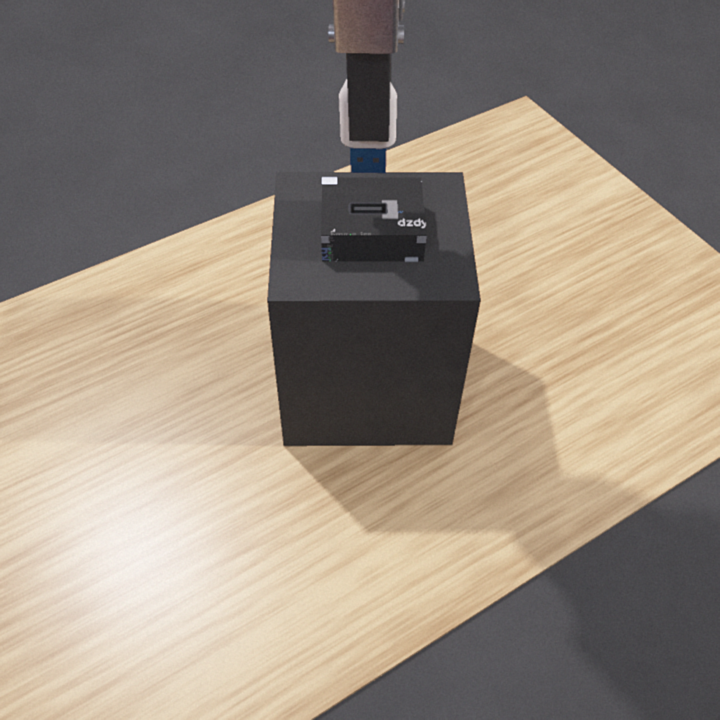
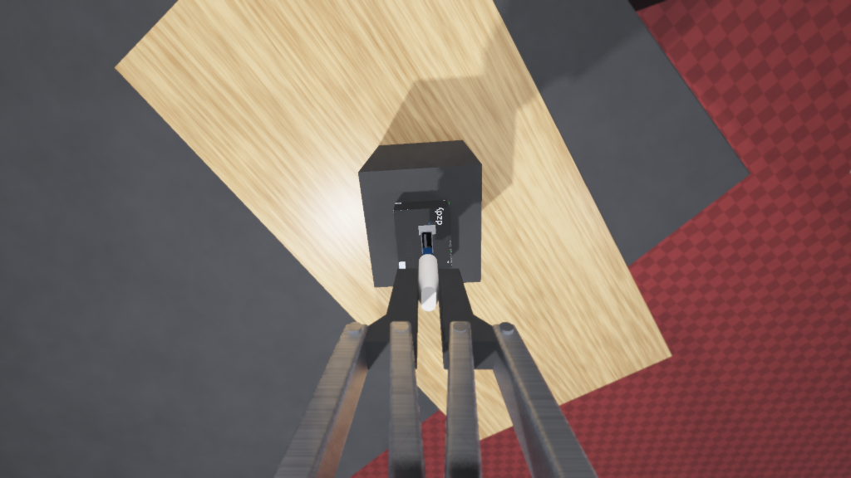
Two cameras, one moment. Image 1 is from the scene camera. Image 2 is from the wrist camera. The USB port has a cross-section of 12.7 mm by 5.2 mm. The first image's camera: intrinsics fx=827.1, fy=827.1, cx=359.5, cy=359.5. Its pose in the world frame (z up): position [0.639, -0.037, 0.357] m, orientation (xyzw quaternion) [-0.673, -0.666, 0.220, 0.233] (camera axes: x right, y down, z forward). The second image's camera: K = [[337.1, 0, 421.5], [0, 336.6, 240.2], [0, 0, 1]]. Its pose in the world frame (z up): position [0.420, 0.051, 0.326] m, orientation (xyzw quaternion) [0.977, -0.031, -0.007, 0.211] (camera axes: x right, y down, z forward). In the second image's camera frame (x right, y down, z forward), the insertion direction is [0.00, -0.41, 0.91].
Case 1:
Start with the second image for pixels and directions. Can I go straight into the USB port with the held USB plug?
Not yet. Roll the held USB plug 4 deg counterclockwise, as seen from its rear end. Then guide it straight in.
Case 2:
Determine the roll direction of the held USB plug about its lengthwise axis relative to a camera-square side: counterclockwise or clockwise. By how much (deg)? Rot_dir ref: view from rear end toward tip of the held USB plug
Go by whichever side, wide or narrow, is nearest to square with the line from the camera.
2 deg clockwise
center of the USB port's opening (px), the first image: (368, 208)
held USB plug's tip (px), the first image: (368, 169)
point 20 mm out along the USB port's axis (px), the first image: (369, 163)
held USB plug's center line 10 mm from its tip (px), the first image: (368, 145)
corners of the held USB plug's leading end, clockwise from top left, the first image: (351, 164), (386, 165), (385, 173), (350, 173)
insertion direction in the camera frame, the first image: [-0.01, 0.61, 0.79]
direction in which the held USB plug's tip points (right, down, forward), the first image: [0.01, 0.61, 0.79]
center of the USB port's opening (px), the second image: (427, 242)
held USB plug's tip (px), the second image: (427, 258)
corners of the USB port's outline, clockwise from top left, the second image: (421, 232), (431, 232), (432, 252), (423, 253)
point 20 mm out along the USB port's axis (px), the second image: (427, 259)
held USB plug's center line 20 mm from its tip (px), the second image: (428, 279)
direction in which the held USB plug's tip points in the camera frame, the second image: [0.00, -0.44, 0.90]
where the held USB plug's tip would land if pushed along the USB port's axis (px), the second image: (427, 243)
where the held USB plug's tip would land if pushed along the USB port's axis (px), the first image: (367, 208)
